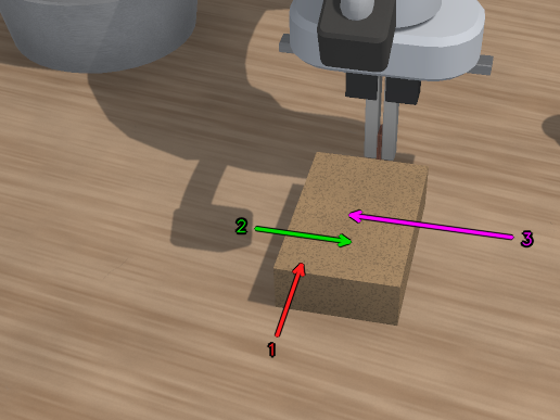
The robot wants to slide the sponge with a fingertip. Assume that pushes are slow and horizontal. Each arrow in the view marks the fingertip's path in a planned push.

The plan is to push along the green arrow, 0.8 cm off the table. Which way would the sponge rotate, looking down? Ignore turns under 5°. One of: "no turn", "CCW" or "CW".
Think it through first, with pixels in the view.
The push goes from [256, 228] to [348, 241].
In the view, it goes mostly right.
The center of mass is at [354, 234]. Projected to the push's height, it's at [354, 241].
The push's line passes through the center of mass.
Pushing right, through the center of mass, slides it with almost no turn.
Answer: no turn
